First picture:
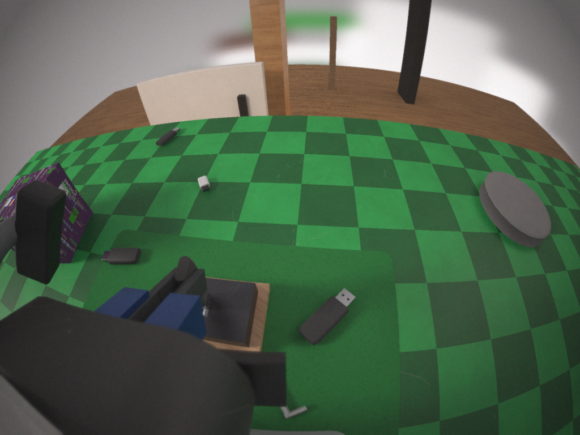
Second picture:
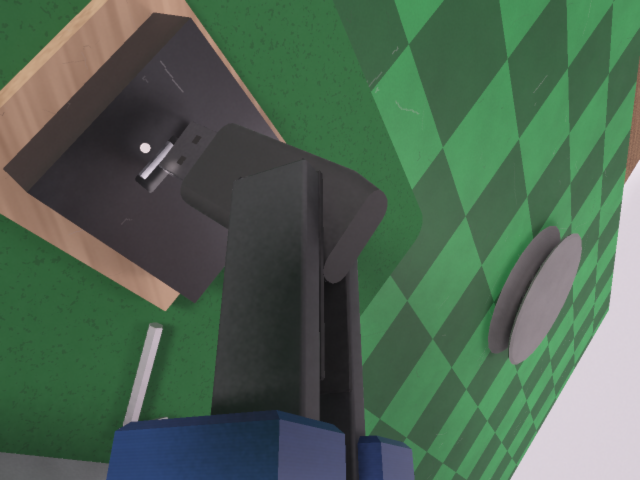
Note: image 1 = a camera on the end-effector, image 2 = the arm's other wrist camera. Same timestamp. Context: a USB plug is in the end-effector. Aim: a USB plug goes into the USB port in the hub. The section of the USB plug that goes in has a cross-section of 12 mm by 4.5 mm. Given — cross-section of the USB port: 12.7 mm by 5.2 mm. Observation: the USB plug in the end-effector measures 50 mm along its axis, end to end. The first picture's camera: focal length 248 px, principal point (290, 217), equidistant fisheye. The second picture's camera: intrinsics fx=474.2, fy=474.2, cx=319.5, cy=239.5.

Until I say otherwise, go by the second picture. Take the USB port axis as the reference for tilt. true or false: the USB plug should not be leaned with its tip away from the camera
false
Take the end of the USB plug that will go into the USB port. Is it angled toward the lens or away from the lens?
Toward the lens
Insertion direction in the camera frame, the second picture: [-0.69, -0.37, 0.62]
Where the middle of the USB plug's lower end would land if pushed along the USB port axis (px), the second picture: (178, 147)
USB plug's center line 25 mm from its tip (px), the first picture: (196, 287)
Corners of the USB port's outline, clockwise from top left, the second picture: (173, 134), (189, 150), (151, 193), (133, 179)
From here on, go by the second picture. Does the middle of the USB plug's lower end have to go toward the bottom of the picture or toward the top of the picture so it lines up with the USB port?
Down
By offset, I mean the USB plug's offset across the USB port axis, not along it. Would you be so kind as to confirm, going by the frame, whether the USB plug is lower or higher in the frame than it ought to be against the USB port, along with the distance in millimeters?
Higher, 4.9 mm
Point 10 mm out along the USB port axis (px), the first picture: (200, 303)
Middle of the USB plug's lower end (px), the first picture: (206, 301)
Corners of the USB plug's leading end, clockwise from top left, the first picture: (205, 294), (211, 294), (208, 309), (202, 309)
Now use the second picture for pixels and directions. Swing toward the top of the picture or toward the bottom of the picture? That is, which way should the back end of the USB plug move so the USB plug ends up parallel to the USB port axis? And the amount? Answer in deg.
0 degrees
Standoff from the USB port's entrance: 1.3 mm
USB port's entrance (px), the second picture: (162, 164)
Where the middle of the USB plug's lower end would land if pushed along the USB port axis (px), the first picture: (207, 302)
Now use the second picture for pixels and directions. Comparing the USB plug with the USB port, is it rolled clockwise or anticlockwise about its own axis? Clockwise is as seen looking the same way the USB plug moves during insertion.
Anticlockwise
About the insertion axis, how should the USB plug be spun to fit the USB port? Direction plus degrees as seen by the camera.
CW 5°
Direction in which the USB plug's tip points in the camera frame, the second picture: [-0.71, -0.38, 0.59]
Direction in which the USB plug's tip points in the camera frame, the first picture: [0.00, 0.65, 0.76]
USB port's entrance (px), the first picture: (205, 308)
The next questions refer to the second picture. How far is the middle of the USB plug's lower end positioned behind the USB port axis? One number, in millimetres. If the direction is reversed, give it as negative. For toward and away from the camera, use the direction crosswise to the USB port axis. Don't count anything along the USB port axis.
1.6
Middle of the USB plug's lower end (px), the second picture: (181, 148)
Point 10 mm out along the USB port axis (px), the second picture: (186, 177)
